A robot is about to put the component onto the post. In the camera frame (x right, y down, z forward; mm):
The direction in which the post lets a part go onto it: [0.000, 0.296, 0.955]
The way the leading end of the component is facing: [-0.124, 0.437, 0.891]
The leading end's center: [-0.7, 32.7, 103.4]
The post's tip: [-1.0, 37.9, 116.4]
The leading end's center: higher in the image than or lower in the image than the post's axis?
Higher
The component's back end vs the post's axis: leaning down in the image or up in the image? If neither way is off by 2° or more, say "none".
Up
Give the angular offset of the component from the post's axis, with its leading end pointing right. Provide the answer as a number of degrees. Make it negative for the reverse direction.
-7
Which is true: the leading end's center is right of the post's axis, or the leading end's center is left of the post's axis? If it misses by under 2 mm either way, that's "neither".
neither
